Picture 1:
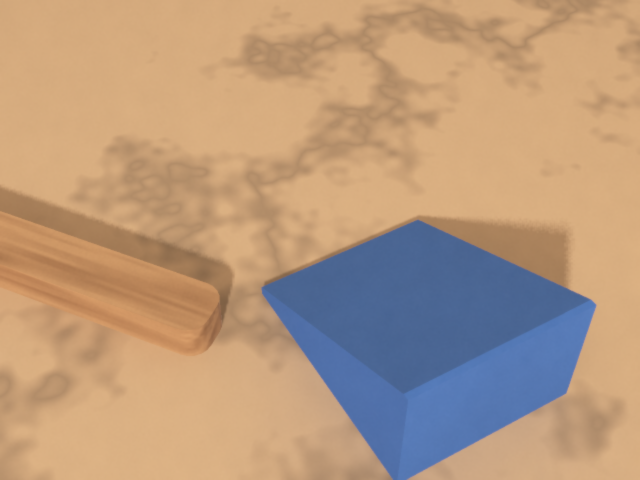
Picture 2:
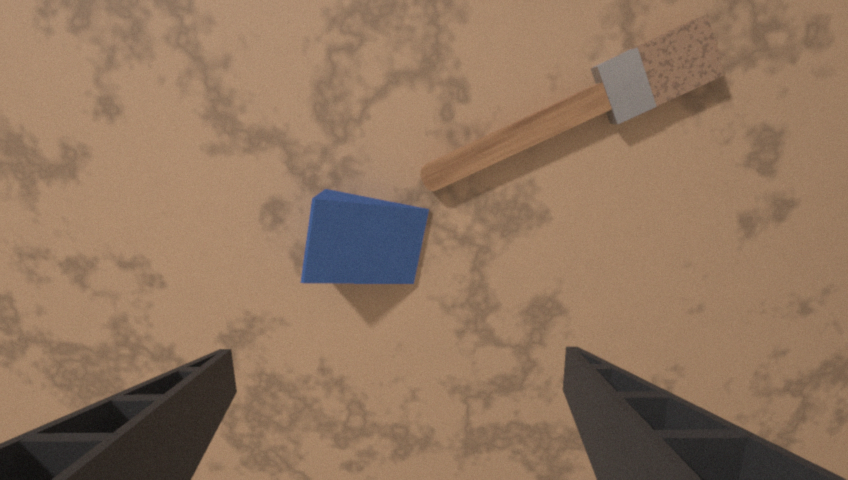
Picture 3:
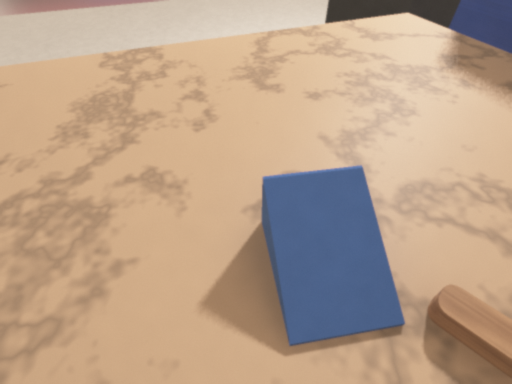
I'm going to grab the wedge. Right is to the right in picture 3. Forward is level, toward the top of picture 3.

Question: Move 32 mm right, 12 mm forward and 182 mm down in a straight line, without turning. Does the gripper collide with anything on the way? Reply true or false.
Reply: true
